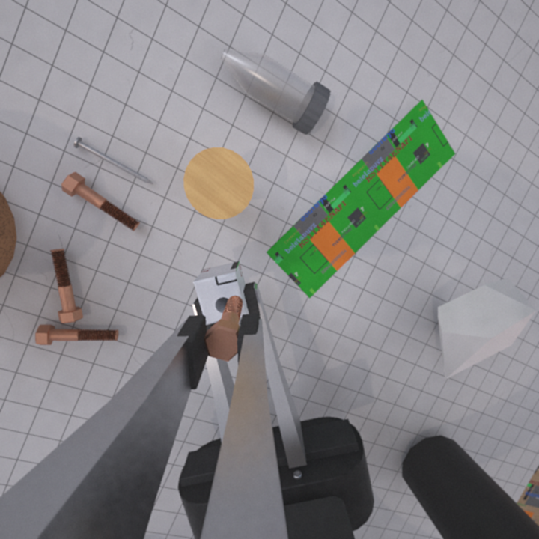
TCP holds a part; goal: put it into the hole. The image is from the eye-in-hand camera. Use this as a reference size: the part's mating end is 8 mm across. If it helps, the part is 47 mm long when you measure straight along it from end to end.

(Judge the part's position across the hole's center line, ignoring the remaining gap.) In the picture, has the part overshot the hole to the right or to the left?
It has overshot to the right.

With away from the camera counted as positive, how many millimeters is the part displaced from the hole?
-5.6 mm
